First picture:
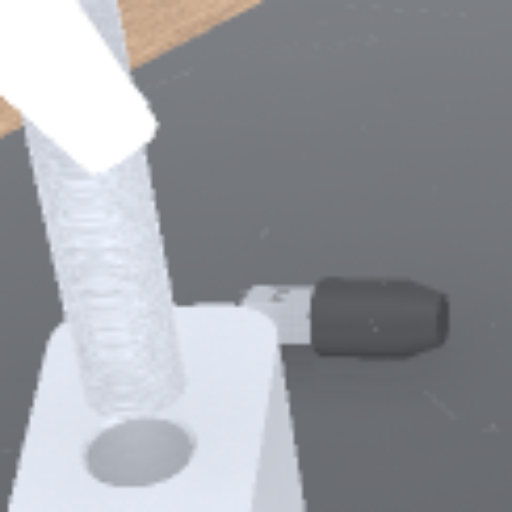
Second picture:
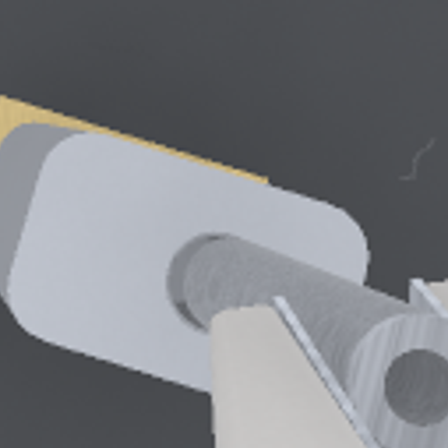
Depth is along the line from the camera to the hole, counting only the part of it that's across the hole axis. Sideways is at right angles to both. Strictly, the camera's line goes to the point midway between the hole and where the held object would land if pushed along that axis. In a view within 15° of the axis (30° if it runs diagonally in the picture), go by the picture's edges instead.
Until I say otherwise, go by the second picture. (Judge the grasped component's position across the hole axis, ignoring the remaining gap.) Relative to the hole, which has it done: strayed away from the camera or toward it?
toward

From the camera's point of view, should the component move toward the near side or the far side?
Toward the far side.
